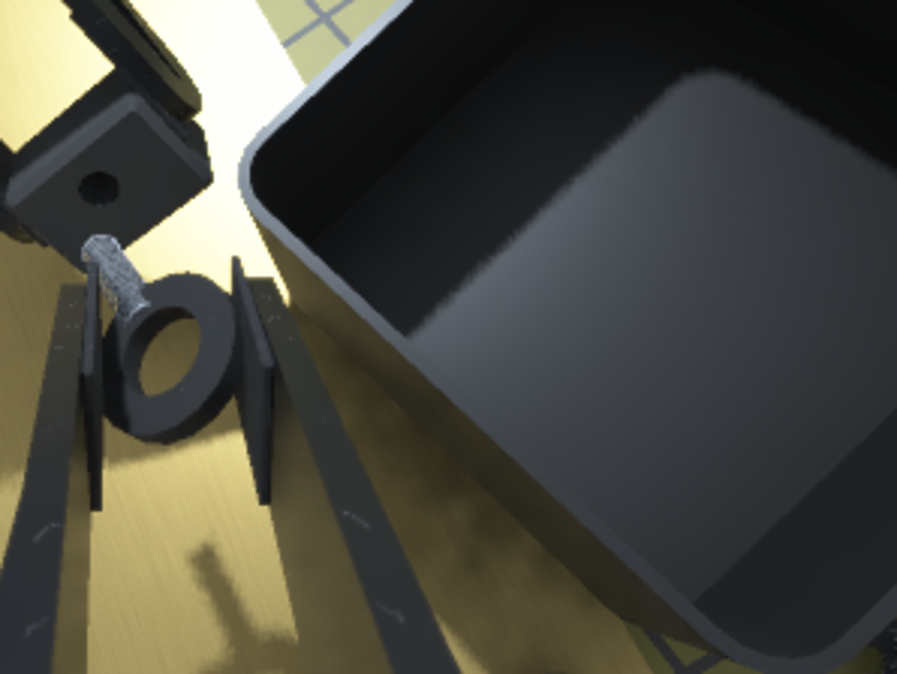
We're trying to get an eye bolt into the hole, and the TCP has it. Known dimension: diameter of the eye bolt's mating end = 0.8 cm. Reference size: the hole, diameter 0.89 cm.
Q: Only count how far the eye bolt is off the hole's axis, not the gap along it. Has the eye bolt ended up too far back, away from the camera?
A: Yes
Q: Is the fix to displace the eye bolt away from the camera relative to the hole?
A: No
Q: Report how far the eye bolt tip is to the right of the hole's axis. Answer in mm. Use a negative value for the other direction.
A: 0.1
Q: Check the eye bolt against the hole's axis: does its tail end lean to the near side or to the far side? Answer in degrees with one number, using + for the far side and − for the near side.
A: -2
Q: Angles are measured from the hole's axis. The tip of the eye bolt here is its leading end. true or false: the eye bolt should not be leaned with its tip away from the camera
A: true
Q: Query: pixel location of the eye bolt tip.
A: [99, 250]
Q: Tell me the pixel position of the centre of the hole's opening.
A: [99, 189]
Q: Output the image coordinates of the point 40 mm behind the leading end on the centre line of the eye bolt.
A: [185, 380]
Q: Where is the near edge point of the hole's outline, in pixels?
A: [99, 171]
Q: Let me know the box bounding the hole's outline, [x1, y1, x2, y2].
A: [78, 171, 119, 206]
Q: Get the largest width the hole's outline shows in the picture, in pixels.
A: 41 px
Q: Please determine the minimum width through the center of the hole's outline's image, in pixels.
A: 35 px
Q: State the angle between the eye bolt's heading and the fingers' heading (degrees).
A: 23°
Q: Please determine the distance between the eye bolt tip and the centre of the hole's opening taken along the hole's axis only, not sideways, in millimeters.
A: 20.0 mm
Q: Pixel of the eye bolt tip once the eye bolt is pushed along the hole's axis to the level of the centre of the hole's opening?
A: [99, 196]
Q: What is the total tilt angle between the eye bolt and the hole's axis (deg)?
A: 21°
